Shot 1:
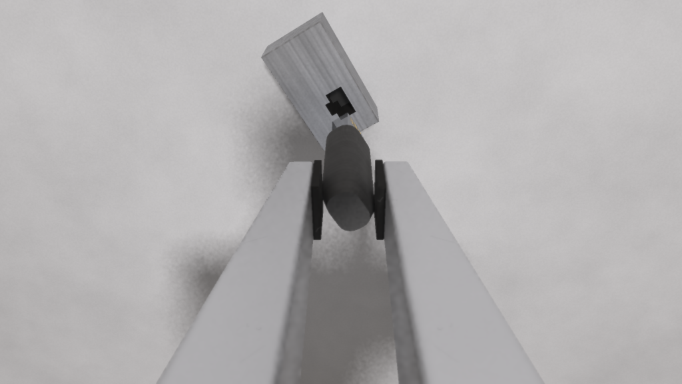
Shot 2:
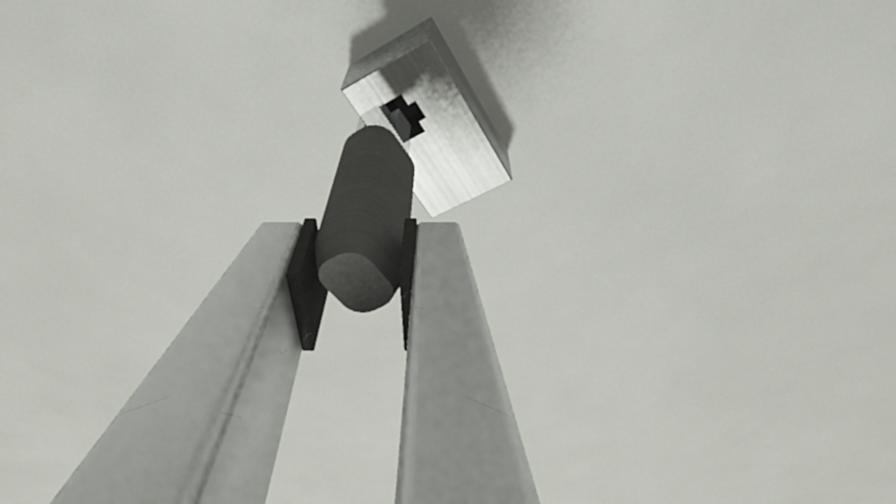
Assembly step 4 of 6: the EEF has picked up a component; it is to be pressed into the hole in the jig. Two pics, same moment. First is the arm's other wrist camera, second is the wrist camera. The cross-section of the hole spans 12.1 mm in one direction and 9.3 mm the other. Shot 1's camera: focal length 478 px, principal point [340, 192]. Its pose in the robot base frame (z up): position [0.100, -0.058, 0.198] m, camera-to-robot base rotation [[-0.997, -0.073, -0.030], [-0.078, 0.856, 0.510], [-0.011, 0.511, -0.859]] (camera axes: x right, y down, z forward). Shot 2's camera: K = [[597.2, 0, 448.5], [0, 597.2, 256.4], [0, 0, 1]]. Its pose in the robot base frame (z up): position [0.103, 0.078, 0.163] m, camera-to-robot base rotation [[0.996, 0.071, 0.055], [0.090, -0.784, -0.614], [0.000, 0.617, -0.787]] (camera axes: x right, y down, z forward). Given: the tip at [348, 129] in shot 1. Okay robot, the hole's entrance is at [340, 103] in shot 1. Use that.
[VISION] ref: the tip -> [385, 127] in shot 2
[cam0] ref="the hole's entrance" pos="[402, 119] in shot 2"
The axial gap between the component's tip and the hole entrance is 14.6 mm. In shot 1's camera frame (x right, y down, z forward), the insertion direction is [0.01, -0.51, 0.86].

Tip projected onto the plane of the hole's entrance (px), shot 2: [390, 102]
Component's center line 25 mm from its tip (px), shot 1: [348, 159]
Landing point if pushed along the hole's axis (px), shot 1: [348, 114]
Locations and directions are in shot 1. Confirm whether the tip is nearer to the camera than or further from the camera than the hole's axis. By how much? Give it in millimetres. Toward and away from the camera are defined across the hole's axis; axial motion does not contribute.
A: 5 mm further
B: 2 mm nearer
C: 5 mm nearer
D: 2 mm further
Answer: A
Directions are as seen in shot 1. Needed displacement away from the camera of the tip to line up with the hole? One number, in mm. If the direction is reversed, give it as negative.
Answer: -5
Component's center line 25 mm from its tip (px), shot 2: [375, 182]
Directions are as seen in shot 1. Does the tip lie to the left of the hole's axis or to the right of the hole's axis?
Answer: Right
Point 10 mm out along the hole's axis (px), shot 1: [340, 112]
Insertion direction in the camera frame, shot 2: [0.00, -0.62, 0.79]
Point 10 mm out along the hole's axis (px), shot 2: [399, 136]
